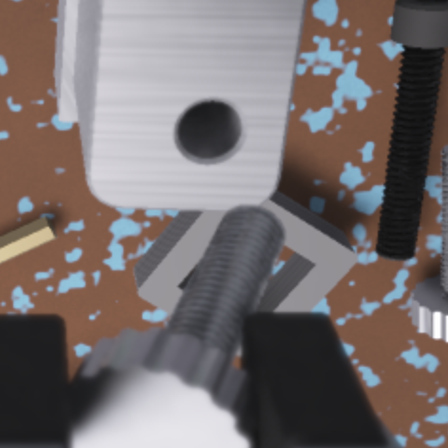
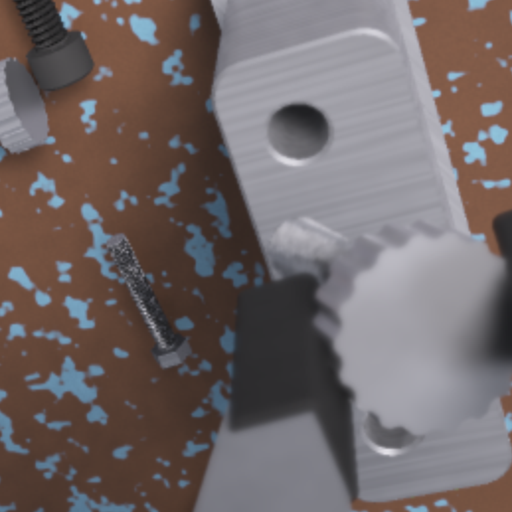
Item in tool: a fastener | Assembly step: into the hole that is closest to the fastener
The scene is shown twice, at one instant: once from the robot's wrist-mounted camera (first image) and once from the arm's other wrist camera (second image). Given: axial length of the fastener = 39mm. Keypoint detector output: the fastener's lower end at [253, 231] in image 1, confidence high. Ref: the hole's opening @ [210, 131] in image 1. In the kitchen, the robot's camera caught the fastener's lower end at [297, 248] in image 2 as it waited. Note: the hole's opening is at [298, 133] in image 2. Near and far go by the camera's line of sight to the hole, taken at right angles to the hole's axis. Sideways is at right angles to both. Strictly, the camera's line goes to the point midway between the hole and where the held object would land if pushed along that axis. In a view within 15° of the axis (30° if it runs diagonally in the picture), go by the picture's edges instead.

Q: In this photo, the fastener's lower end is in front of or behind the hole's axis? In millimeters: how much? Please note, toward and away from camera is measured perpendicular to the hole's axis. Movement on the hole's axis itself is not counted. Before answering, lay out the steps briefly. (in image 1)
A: Image 1: tip at [253, 231], hole at [210, 131]
Image 2: tip at [297, 248], hole at [298, 133]
Let g be the gap along the axis, d the offset away from image 1's camera, and s the offset to the right in image 1
s ≈ 0.1 mm
In image 1 it looks 13.0 mm out along the axis: 0.38 g + 0.93 d = 13.0
In image 2 it looks 14.0 mm out along the axis: 0.4 g - 0.67 d + 0.62 s = 14.0
Solving: g = 34.6 mm, d = -0.2 mm
Answer: 0.2 mm in front
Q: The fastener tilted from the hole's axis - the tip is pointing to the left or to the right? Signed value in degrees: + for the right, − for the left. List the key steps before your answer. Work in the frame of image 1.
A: Tip at [253, 231]
30 mm back along its center line: [179, 385]
If it were straight, that would be at [308, 360]
The difference has a component of 129.7 px to the left
At about 10.32 px/mm, that's 129.7 / 10.32 = 12.6 mm
Its tail end leans asin(12.6 / 30) = 25° that way, so its tip points to the right
Answer: 25
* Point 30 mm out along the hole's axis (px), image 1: [246, 216]
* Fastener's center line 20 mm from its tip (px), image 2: [357, 286]
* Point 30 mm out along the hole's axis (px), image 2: [297, 229]
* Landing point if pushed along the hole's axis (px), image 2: [298, 134]
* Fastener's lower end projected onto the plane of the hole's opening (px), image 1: [210, 131]
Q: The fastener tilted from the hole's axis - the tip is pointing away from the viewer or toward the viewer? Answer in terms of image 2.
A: Away
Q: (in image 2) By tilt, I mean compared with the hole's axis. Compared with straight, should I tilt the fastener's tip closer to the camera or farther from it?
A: Closer to the camera.
